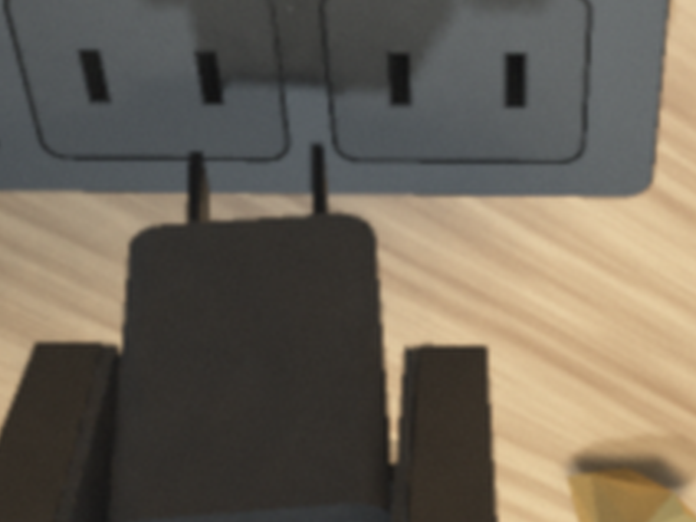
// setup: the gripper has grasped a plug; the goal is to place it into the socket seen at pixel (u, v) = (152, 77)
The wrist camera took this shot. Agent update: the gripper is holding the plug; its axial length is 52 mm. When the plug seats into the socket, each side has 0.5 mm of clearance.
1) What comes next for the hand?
Tilt the plug's back end 7.8° left and 2.0° towards the camera, pivoting on its tip. Move the plug 0.0134 m left. Then guide it straight in.

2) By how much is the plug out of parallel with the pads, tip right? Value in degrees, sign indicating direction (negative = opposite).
-6.3

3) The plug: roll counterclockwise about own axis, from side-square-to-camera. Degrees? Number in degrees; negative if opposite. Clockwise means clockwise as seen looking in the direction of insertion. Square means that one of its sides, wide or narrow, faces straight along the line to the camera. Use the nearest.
6.2

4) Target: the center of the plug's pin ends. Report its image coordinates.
(259, 166)

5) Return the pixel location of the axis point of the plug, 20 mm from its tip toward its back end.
(259, 304)

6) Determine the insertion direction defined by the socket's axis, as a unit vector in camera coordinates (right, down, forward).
[0.02, -0.71, 0.70]

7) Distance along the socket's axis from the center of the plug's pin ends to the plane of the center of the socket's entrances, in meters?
0.0104 m

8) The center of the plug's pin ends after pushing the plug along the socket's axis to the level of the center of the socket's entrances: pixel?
(271, 108)
